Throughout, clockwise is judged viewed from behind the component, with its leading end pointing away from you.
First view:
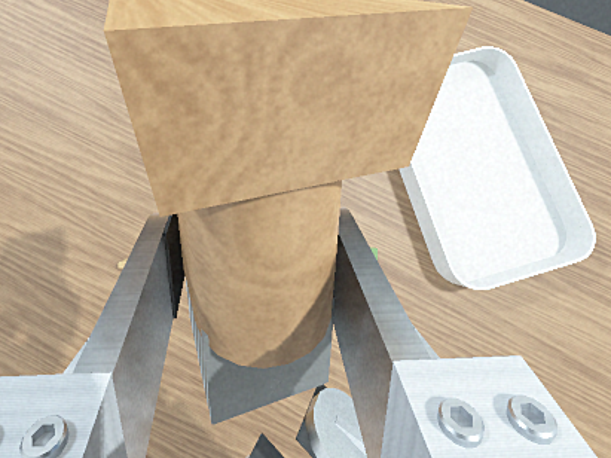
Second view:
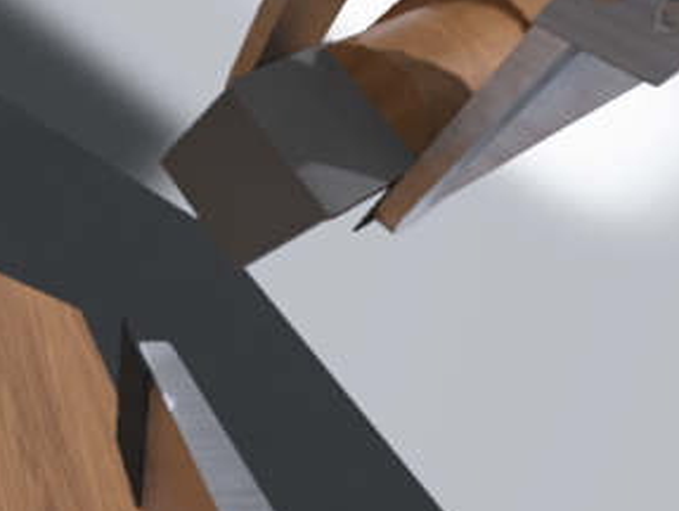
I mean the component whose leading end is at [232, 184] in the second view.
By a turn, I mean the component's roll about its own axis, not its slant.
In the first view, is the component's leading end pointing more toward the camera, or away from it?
Away
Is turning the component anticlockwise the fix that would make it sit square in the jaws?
No
